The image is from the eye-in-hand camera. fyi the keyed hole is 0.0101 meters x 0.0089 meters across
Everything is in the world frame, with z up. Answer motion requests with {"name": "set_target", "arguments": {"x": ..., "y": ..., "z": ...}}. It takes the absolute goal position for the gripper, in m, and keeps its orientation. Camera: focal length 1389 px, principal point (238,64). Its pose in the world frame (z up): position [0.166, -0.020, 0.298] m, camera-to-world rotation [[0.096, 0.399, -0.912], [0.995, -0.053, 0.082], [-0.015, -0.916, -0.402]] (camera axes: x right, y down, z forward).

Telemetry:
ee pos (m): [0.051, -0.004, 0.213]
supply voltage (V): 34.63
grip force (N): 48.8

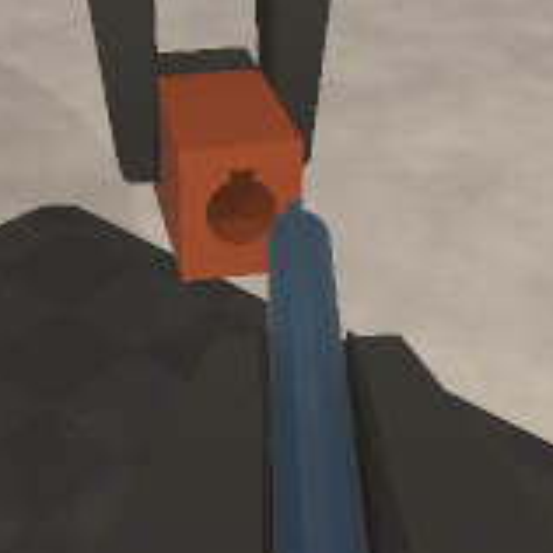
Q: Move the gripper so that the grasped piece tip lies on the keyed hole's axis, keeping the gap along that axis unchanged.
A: {"name": "set_target", "arguments": {"x": 0.051, "y": -0.010, "z": 0.216}}
